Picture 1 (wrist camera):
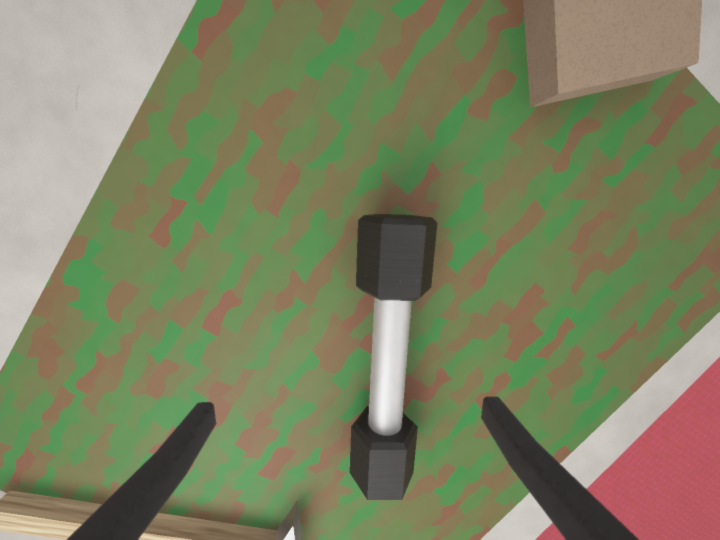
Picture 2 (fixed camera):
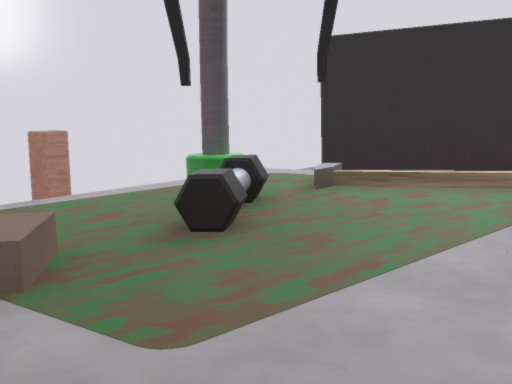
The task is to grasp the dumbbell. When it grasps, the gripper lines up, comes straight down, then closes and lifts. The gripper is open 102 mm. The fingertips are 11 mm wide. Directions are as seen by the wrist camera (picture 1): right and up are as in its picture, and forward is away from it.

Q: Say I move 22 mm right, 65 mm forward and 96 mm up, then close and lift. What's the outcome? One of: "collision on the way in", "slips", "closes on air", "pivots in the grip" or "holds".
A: closes on air

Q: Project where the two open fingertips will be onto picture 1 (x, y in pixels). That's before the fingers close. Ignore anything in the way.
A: [305, 200] and [476, 200]

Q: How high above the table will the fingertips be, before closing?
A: 22 mm

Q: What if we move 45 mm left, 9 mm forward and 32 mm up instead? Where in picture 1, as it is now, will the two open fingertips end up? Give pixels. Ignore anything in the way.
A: [114, 324] and [364, 321]

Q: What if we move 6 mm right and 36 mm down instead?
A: [229, 508] and [496, 500]

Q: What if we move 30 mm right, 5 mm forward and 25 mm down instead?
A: [297, 473] and [552, 466]

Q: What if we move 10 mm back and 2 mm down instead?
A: [200, 433] and [493, 426]

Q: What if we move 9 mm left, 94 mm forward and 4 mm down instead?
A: [266, 355] and [414, 352]

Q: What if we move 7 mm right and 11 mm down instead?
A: [232, 442] and [498, 436]

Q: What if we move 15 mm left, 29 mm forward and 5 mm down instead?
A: [212, 395] and [426, 391]
